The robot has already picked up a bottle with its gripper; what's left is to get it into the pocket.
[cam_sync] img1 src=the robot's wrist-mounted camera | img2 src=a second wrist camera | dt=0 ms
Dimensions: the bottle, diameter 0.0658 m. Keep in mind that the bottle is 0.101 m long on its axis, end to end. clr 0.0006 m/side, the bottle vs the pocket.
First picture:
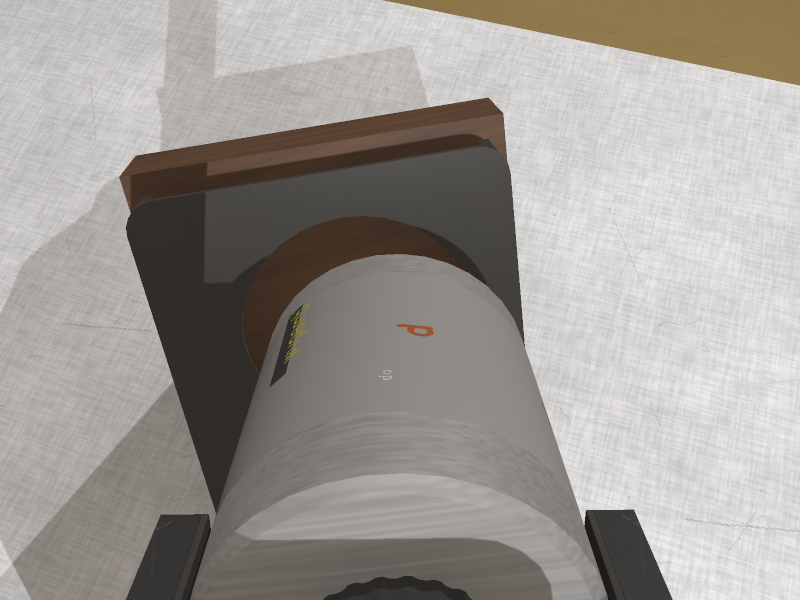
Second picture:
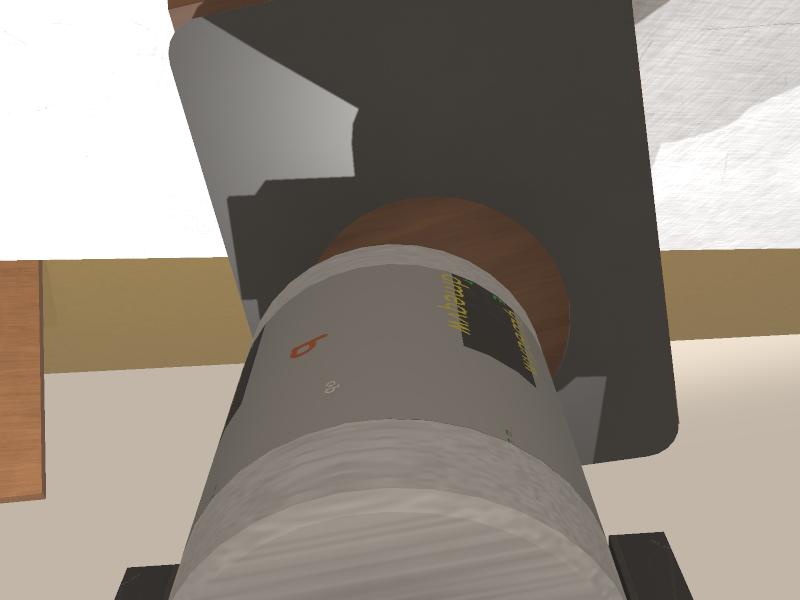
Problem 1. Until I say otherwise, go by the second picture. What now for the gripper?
Tilt the bottle's back end 5.0 degrees to the left, pivoting on its leading end. Shift the bottle 0.008 m to the right and 0.002 m nearer to the camera. Then slide it straight in.
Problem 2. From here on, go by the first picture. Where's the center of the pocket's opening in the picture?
(360, 326)
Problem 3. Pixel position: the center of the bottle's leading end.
(396, 371)
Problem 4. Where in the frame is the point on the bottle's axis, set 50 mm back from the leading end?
(397, 495)
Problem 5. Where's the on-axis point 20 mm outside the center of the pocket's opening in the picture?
(364, 361)
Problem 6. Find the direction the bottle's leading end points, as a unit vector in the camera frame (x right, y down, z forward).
[-0.01, -0.41, 0.91]
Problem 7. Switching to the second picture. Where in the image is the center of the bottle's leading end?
(395, 379)
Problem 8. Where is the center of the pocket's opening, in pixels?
(435, 325)
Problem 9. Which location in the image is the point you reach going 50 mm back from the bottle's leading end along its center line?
(396, 518)
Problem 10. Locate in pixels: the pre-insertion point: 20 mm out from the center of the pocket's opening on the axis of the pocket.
(431, 361)
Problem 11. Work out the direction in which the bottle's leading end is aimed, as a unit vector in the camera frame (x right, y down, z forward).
[-0.01, -0.41, 0.91]
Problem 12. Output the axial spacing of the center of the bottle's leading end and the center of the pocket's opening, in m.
0.027 m
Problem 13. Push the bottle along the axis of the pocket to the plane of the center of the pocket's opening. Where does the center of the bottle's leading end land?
(404, 330)
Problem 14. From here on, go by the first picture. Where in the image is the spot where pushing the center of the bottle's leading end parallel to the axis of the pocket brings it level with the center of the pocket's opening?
(388, 322)
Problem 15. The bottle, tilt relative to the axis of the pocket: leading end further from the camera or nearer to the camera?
further
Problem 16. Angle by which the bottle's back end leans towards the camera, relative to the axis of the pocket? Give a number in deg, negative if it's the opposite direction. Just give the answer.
2.2
